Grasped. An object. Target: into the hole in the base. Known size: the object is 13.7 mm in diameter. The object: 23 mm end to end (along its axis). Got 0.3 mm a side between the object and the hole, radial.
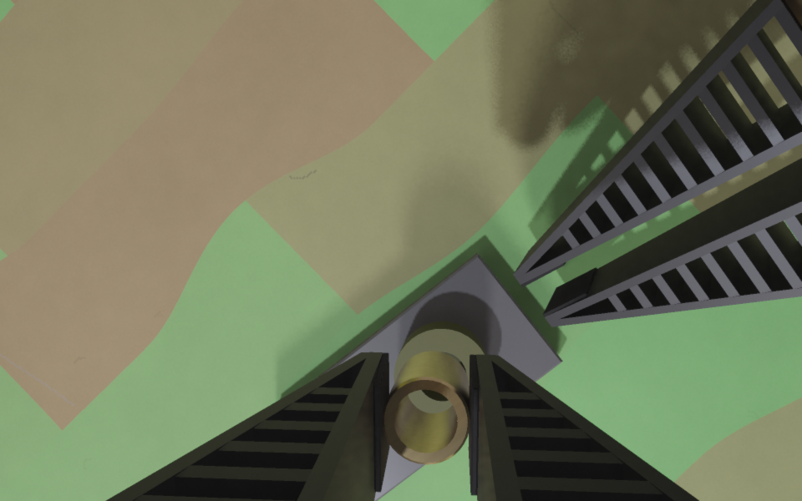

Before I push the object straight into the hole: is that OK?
No. Shift the object 13.9 mm toward the bottom of the picture. Then slide it straight in.

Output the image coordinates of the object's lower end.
[432, 387]

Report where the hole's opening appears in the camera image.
[441, 376]

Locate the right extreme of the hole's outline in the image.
[466, 377]

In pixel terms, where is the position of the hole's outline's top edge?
[441, 352]

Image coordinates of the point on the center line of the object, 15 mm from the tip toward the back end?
[428, 408]

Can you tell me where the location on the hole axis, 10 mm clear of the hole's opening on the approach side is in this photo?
[441, 384]

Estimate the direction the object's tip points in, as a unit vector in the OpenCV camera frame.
[0.10, -0.02, 0.99]

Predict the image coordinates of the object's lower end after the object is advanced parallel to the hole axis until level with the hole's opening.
[440, 328]

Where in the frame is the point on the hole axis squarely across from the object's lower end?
[434, 460]
